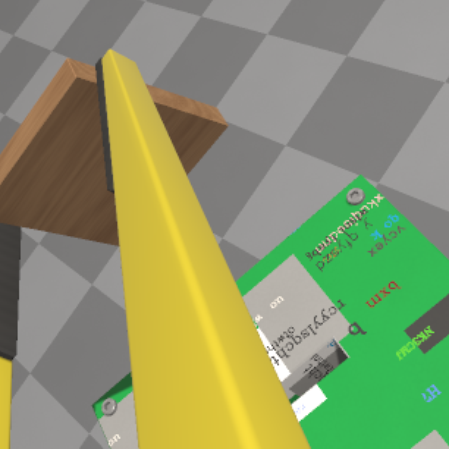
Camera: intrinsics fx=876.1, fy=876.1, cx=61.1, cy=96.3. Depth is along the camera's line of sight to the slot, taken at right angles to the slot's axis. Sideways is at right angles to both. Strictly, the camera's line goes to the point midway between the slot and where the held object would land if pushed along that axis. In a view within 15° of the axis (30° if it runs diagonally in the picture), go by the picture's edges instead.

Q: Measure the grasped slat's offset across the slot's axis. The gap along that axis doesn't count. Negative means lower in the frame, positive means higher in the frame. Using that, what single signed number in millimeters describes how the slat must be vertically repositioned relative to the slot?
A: -23 mm
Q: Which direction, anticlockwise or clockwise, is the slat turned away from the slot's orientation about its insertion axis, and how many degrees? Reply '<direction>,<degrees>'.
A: clockwise,8
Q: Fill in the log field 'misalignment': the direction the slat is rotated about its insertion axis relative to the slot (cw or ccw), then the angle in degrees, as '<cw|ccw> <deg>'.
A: cw 8
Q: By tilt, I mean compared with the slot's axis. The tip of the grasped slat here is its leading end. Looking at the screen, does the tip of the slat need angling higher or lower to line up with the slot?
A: Lower
